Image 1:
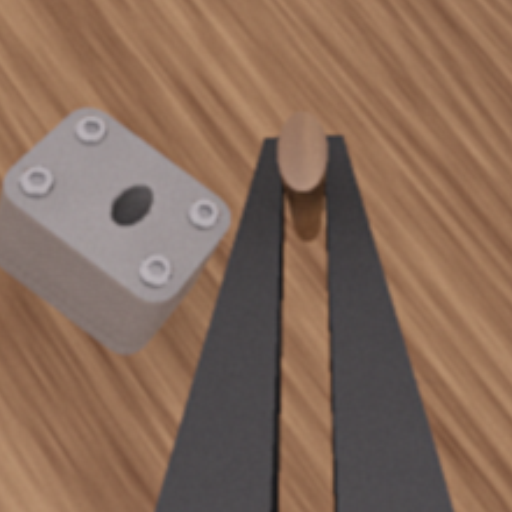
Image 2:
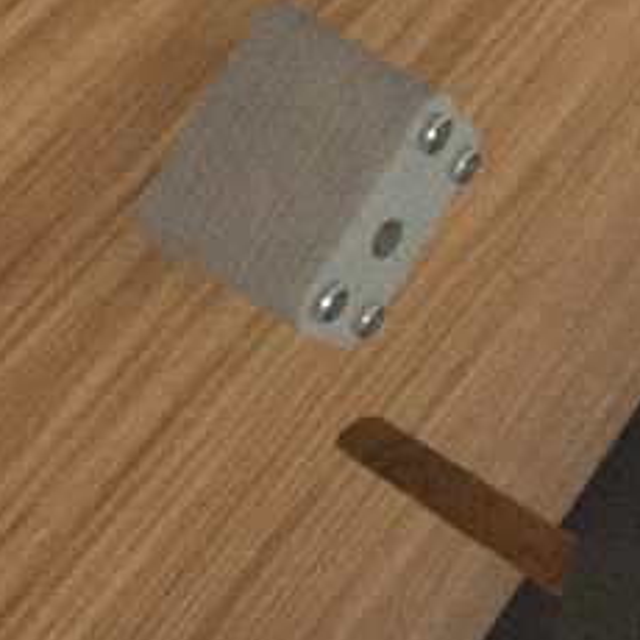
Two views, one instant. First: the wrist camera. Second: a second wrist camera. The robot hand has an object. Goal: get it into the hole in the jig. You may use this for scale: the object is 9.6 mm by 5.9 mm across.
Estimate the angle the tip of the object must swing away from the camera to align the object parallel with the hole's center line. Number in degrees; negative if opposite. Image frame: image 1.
-29
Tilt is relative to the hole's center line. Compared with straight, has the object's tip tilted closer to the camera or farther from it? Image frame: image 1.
Farther from the camera.
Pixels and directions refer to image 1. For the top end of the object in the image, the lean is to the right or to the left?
left
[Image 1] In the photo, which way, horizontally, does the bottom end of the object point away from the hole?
Right
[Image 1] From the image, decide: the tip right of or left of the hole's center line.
right
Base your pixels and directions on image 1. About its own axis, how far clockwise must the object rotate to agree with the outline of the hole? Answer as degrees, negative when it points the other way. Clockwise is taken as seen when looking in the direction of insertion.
37
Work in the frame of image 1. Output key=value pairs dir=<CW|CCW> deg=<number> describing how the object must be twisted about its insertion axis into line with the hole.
dir=CW deg=37
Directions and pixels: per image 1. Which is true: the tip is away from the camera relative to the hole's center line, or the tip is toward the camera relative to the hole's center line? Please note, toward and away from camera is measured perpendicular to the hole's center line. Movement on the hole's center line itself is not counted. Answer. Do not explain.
away
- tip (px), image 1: (307, 217)
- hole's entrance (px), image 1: (133, 203)
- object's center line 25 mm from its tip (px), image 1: (306, 203)
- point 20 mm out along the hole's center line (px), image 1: (156, 151)
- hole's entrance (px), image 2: (389, 241)
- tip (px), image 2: (362, 434)
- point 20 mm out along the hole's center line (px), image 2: (505, 310)
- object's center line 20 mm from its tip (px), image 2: (440, 484)
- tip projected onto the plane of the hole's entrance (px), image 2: (330, 415)
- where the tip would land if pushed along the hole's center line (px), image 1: (297, 231)
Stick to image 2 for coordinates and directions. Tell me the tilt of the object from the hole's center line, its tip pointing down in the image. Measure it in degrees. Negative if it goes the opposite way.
1
